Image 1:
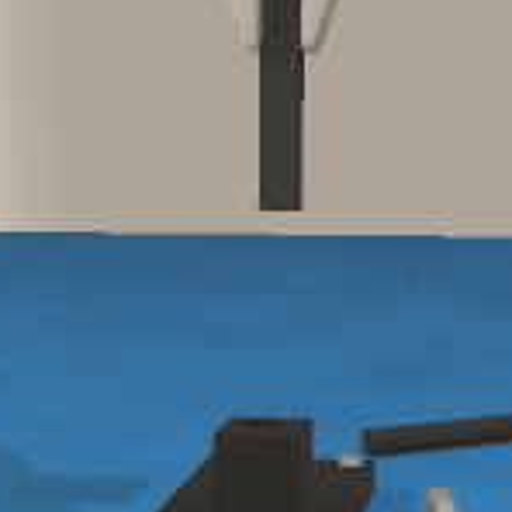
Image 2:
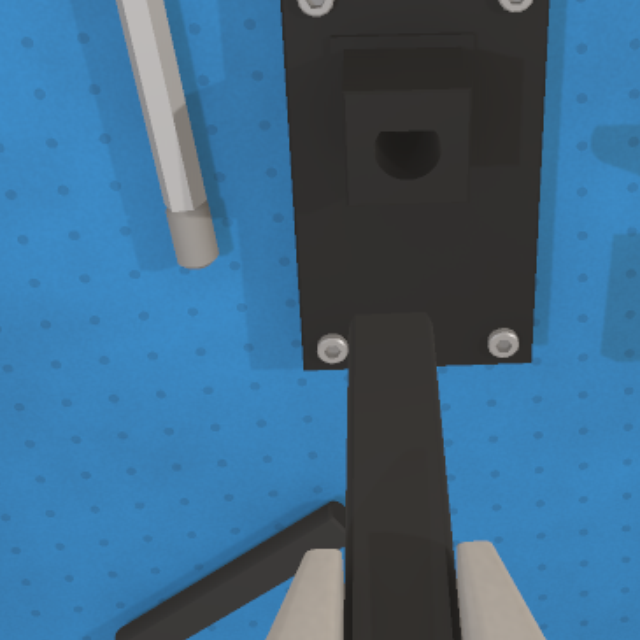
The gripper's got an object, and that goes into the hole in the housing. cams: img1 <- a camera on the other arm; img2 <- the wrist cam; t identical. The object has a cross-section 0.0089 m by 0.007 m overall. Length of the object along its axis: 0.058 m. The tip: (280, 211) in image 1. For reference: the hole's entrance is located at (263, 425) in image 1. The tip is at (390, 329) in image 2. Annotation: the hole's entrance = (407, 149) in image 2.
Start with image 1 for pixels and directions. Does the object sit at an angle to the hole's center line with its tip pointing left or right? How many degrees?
Left, 1 degree

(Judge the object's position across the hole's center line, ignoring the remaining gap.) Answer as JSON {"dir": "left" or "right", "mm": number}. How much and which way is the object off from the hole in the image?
{"dir": "right", "mm": 3.5}

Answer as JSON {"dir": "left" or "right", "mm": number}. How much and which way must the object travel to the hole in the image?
{"dir": "left", "mm": 3.5}

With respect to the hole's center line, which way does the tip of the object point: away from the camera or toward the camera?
Toward

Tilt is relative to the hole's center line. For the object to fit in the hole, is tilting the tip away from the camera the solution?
Yes
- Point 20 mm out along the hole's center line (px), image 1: (263, 331)
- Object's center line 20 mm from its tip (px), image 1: (281, 111)
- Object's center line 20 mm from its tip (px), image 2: (396, 471)
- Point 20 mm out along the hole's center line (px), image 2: (414, 217)
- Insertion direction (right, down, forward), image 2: [-0.05, -0.43, 0.90]
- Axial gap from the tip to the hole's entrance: 45.0 mm
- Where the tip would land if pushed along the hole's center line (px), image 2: (382, 147)
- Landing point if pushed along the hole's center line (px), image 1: (280, 426)

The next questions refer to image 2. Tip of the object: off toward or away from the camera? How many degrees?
Toward, 4°

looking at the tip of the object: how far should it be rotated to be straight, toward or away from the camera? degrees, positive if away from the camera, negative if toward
+4°
